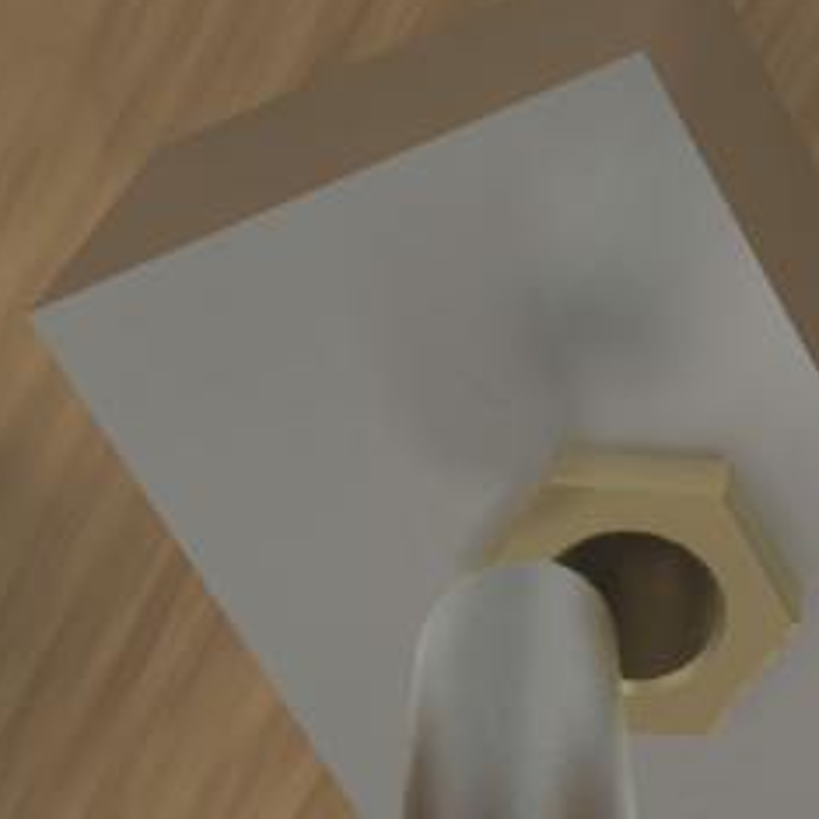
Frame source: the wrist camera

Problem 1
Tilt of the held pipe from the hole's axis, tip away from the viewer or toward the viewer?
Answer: Away
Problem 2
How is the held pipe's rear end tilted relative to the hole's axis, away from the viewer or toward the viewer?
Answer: Toward
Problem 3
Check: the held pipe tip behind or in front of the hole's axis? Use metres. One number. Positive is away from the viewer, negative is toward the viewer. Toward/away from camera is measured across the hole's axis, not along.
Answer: -0.0083
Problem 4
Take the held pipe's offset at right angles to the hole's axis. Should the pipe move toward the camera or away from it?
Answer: away
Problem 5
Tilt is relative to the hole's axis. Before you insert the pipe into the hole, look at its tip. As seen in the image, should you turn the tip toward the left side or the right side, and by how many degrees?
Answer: The right side, 8 degrees
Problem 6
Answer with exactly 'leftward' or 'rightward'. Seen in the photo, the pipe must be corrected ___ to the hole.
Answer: rightward
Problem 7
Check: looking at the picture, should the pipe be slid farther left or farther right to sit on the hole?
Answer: Farther right
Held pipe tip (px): (517, 654)
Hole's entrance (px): (629, 613)
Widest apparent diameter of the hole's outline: 178 px
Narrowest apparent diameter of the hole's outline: 148 px
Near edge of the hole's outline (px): (648, 539)
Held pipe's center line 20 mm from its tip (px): (518, 795)
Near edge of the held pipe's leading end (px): (537, 559)
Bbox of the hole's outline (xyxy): [540, 537, 717, 686]
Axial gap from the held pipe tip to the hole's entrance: 0.0173 m
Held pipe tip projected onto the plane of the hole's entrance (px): (559, 508)
